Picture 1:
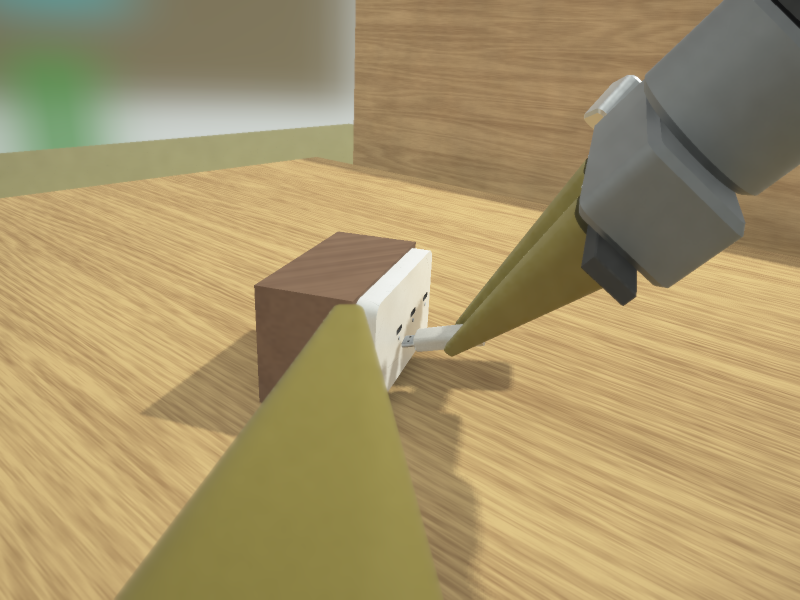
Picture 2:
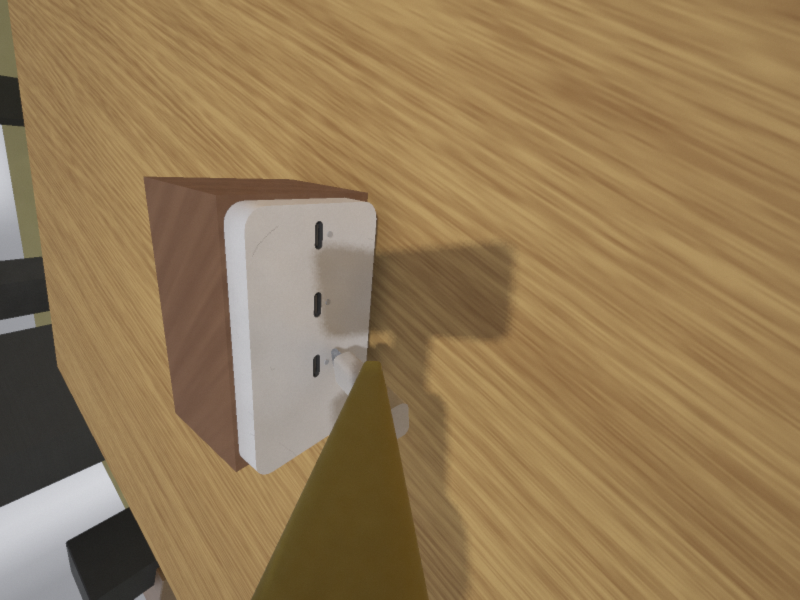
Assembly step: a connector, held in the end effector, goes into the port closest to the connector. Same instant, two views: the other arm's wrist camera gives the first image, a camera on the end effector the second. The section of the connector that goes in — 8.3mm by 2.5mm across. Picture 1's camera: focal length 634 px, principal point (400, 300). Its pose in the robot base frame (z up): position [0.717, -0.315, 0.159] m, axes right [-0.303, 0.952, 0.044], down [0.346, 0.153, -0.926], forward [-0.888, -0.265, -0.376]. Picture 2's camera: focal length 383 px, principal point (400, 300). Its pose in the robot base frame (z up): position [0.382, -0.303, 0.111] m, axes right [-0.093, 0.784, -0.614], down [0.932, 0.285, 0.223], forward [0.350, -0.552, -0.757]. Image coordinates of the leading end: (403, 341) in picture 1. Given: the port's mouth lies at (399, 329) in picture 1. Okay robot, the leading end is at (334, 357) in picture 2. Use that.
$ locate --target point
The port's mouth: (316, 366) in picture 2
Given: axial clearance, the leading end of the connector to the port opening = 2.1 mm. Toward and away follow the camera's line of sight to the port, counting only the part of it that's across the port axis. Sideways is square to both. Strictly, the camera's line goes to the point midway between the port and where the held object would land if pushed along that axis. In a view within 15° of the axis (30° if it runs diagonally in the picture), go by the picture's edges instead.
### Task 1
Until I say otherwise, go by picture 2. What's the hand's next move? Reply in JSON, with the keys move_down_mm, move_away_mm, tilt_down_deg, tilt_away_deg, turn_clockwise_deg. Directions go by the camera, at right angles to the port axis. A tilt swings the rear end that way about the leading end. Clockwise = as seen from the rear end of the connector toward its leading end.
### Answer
{"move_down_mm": 5.6, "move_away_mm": -4.0, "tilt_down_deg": -11, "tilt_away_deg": 12, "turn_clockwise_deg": 10}
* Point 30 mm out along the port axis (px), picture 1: (460, 340)
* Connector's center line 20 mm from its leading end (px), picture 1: (443, 337)
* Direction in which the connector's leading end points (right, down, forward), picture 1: [-0.92, 0.12, 0.37]
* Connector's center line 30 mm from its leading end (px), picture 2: (379, 403)
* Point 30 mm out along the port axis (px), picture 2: (380, 403)
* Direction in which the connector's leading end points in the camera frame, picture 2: [-0.57, -0.35, 0.74]
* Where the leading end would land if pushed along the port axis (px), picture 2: (330, 355)
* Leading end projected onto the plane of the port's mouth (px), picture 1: (399, 341)
